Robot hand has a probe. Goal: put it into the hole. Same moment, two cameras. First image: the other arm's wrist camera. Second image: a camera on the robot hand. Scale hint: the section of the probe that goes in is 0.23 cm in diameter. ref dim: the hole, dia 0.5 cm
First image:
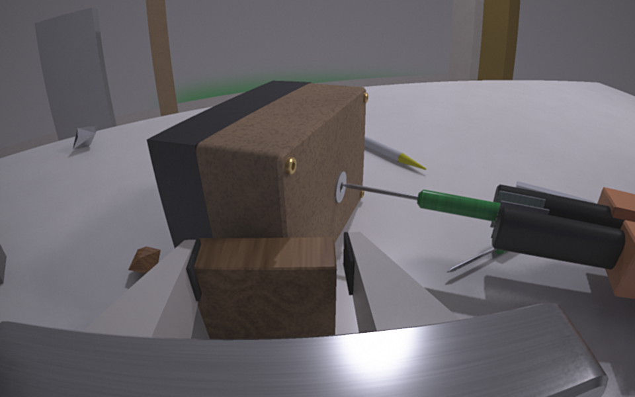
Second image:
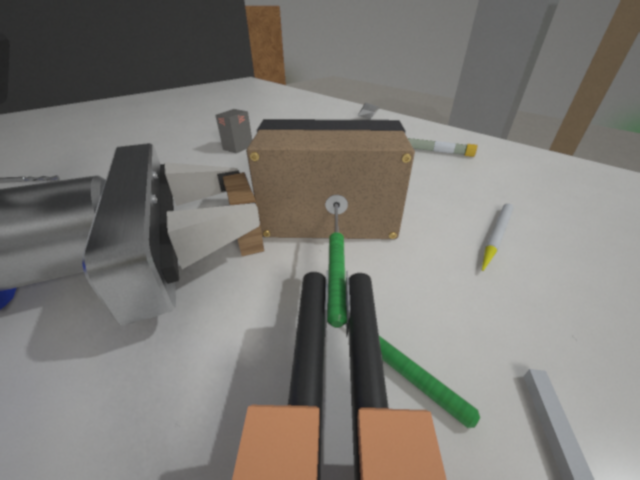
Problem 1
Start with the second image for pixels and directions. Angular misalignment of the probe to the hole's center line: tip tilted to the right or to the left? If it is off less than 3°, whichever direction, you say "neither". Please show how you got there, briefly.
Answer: Tip at (336, 203)
50 mm back along its center line: (336, 248)
If it were straight, that would be at (336, 248)
The difference has a component of 0.0 px to the left
At about 1.73 px/mm, that's 0.0 / 1.73 = 0.0 mm
Its back end leans asin(0.0 / 50) = 0° that way
Final answer: neither
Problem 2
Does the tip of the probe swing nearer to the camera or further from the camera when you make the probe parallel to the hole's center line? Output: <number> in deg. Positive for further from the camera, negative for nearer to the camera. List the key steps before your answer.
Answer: If it were straight, the probe would be seen about 31° from end-on
It's seen about 31° from end-on
Its back end leans 31 - 31 = 0°
Final answer: 0
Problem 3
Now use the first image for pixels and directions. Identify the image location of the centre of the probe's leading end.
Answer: (341, 184)
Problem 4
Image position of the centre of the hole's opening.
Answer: (341, 187)
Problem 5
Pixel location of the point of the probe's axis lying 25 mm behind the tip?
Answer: (390, 193)
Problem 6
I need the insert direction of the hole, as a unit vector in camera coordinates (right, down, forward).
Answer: [-0.93, -0.17, 0.33]
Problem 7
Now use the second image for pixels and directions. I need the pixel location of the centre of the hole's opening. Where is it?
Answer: (336, 205)
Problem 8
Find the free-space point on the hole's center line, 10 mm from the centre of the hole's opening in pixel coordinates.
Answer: (336, 212)
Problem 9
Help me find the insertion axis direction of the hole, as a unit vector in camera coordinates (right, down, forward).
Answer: [0.02, -0.61, 0.79]
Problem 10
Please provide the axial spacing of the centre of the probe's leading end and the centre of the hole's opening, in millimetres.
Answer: 0.2
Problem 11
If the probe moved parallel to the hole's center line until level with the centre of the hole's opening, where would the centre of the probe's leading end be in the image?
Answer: (336, 203)
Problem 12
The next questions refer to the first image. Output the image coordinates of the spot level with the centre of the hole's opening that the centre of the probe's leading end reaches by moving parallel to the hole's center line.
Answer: (341, 184)
